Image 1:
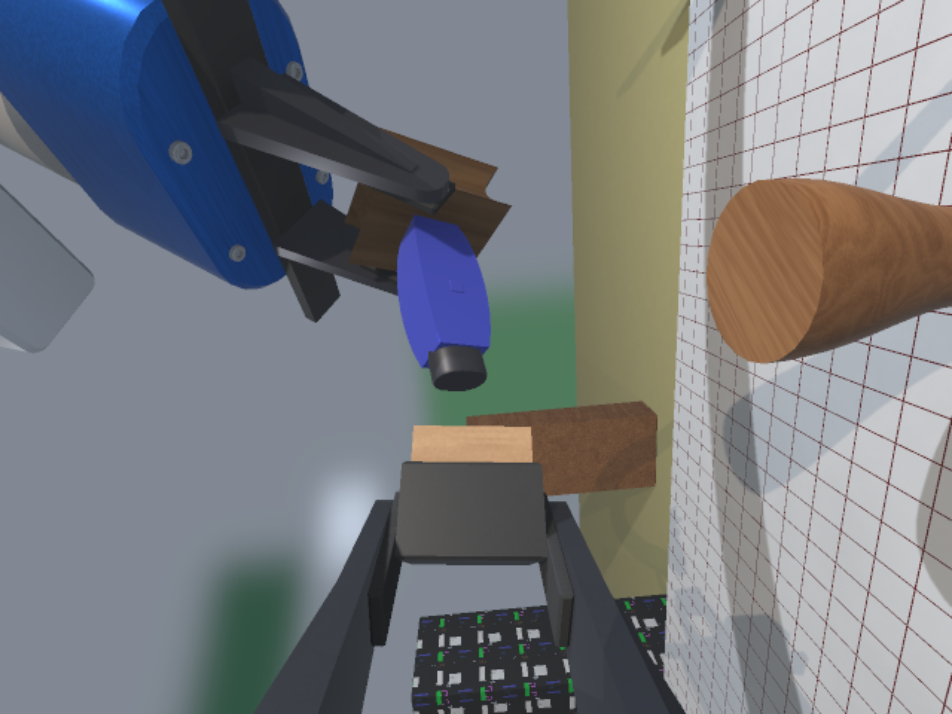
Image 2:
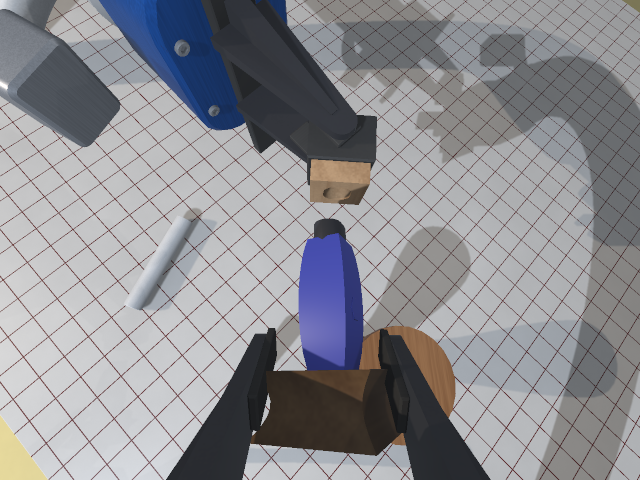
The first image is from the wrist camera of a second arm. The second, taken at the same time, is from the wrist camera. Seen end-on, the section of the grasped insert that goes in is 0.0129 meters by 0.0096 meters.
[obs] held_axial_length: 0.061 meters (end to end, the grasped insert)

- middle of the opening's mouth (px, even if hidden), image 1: (471, 440)
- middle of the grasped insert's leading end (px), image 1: (460, 381)
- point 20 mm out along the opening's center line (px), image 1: (472, 357)
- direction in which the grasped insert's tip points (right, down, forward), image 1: [0.21, 0.85, -0.49]
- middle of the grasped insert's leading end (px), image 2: (329, 226)
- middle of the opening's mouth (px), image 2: (336, 193)
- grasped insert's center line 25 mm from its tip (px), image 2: (331, 298)
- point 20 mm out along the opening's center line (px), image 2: (334, 248)
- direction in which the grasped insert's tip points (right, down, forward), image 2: [-0.01, -0.92, 0.39]
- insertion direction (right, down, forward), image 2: [0.05, -0.98, 0.19]
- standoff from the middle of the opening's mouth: 12.8 mm
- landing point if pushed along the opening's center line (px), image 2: (331, 190)
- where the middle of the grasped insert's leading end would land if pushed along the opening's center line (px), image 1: (459, 437)
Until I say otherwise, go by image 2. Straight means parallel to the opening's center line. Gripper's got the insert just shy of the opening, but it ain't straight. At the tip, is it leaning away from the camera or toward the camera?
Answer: Away
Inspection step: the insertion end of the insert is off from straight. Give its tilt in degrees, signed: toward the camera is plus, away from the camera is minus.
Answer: -12°
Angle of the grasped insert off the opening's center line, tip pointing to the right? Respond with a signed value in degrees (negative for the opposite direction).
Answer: -4
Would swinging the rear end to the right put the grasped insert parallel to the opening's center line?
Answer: no
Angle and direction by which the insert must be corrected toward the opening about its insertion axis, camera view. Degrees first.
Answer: 27° clockwise
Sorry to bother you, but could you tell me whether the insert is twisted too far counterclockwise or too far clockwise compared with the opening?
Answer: Counterclockwise
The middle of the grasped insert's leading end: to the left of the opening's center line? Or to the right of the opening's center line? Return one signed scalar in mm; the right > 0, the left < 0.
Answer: -2.0
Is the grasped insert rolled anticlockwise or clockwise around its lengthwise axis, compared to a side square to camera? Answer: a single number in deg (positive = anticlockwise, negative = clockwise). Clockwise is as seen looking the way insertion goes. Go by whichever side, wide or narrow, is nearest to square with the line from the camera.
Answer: +23
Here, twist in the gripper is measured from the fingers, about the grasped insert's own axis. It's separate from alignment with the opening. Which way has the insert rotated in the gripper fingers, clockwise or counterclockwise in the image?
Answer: Counterclockwise
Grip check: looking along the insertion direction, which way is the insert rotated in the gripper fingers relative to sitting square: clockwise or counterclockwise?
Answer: Counterclockwise
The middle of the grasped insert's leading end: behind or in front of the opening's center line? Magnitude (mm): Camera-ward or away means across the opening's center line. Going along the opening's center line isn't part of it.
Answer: 2.8 mm in front
